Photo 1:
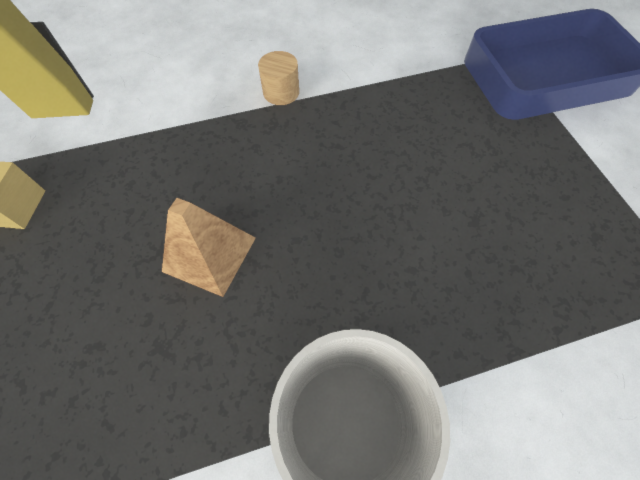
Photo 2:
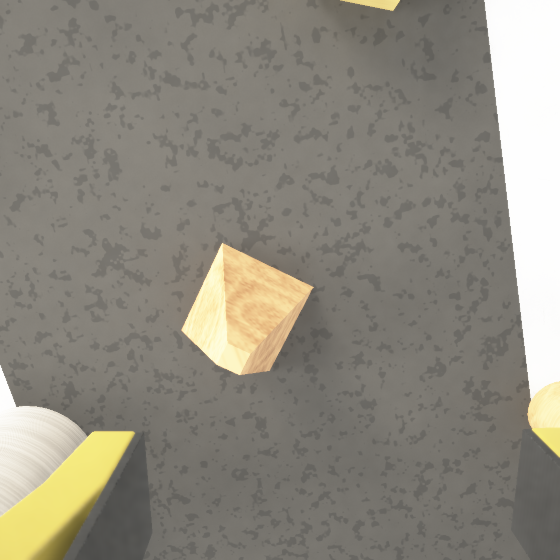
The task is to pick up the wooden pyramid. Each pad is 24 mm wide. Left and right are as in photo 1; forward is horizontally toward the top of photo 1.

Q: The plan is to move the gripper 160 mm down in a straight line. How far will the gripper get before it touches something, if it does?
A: About 105 mm
